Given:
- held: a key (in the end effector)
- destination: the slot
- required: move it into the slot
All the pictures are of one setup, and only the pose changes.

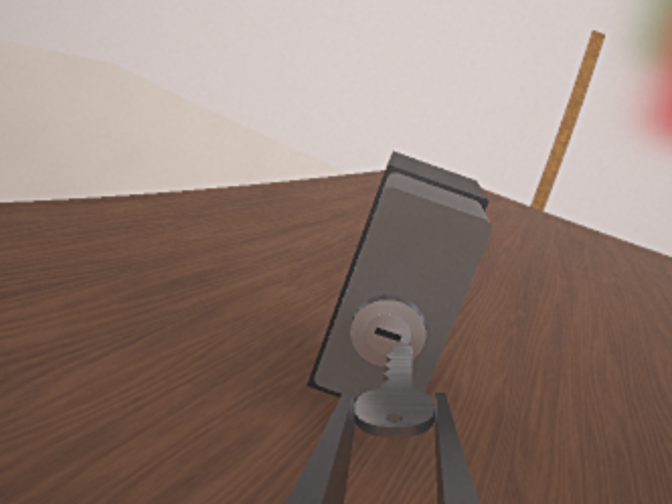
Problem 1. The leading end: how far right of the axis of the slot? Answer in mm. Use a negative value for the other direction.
3.8
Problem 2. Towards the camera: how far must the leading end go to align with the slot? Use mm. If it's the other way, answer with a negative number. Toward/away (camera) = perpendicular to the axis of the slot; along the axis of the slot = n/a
3.0

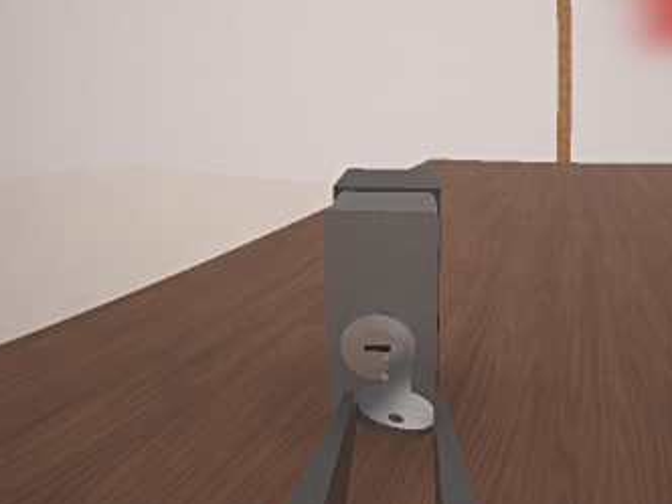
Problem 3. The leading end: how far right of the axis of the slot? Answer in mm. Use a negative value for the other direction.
5.8
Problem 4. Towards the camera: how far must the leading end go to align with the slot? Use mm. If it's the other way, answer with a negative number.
-2.6

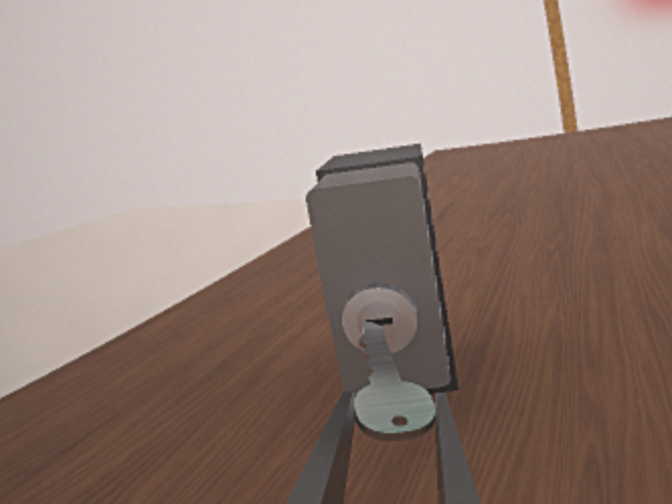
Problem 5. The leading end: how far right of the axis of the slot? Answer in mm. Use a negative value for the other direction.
-3.9
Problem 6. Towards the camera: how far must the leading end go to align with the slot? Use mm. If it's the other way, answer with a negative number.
-0.5

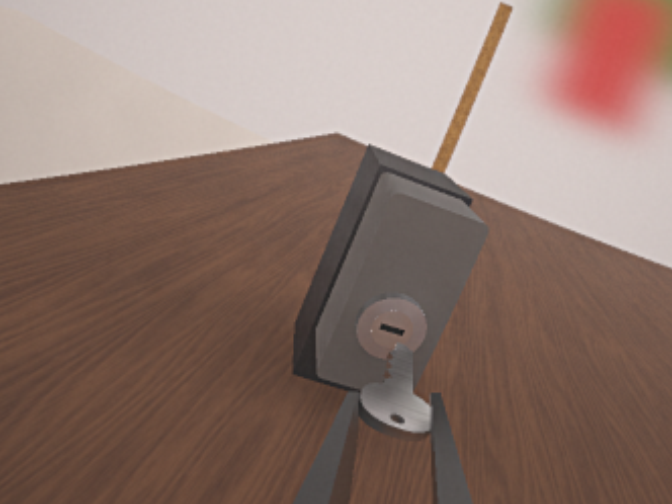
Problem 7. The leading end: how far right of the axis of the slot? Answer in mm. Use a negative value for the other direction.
0.8
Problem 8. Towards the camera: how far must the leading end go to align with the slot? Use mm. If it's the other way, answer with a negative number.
-1.1

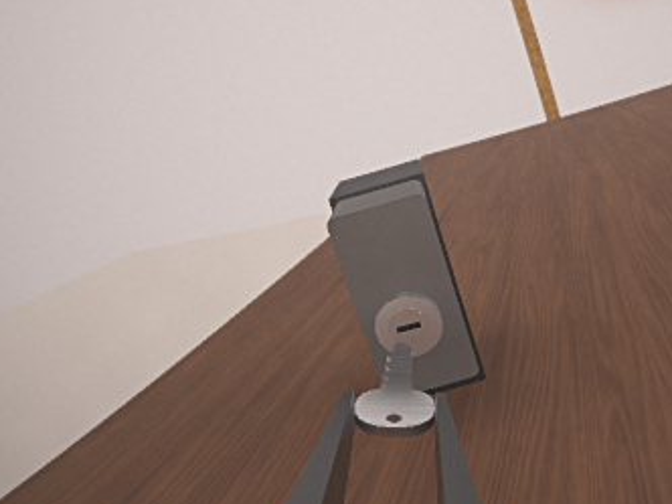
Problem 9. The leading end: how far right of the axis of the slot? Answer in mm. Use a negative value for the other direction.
-3.4
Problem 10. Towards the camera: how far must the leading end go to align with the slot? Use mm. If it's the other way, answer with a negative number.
-3.1

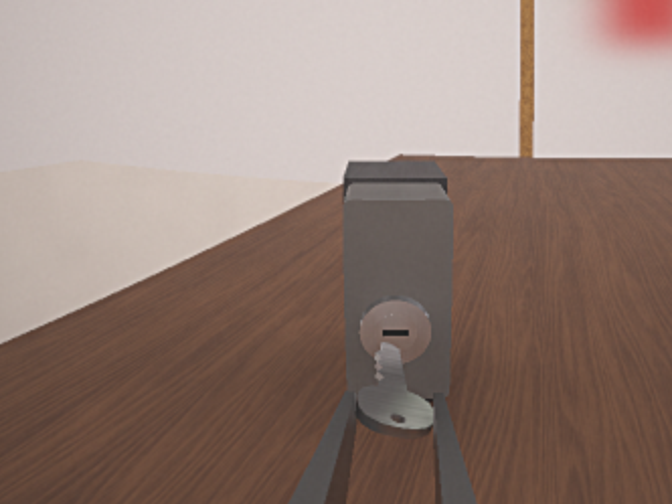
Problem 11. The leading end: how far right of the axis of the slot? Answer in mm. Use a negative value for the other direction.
-3.6
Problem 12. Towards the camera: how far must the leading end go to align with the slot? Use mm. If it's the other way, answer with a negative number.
-0.7
